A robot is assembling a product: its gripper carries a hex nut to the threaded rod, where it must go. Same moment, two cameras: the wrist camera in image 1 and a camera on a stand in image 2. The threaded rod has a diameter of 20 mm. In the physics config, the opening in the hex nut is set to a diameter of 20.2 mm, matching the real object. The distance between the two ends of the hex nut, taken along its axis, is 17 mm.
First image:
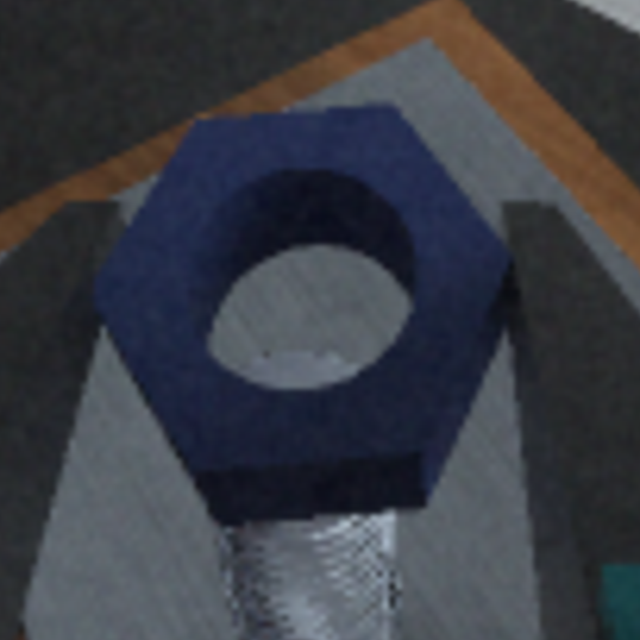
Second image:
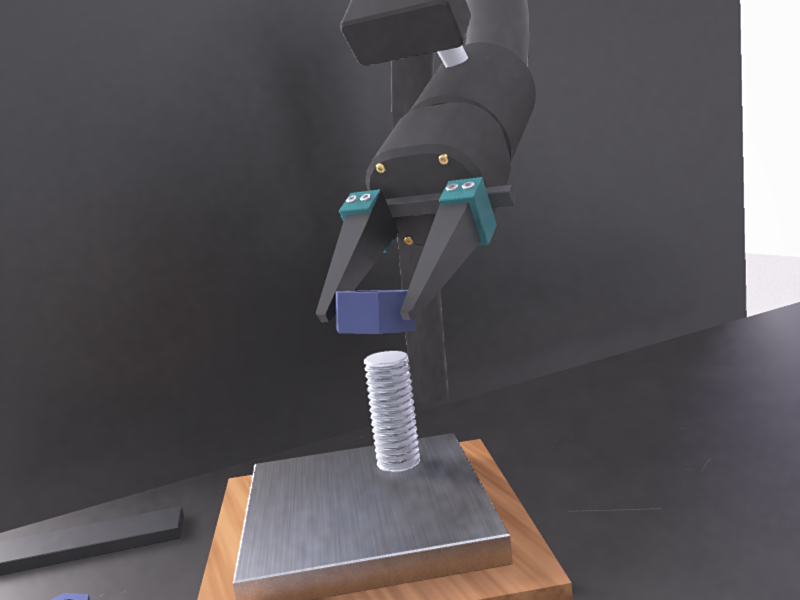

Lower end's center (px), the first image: (315, 344)
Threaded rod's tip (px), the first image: (294, 432)
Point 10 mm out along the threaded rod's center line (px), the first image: (287, 381)
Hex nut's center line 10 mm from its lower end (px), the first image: (307, 304)
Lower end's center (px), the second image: (374, 330)
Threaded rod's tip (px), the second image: (386, 357)
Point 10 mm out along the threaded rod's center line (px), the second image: (383, 334)
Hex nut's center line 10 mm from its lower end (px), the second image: (374, 307)
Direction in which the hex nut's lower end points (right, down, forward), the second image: [0.02, 1.00, 0.04]
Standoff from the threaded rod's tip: 13 mm
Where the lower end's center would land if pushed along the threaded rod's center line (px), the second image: (378, 358)
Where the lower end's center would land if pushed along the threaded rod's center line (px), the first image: (321, 410)
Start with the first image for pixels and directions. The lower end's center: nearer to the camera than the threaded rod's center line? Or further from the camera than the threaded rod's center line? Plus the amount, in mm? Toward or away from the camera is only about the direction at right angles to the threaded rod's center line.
2 mm further
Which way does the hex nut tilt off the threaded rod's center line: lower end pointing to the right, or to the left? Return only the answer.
Right
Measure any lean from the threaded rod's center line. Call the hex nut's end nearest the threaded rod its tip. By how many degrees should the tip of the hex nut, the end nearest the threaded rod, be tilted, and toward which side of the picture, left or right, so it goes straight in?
2° to the left
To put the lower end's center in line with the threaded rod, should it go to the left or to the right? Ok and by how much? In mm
3 mm left
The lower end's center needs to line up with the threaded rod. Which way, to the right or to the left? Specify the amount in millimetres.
3 mm left
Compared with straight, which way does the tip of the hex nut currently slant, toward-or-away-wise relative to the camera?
Away from the camera
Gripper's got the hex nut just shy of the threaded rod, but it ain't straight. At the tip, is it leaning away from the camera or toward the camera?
Away
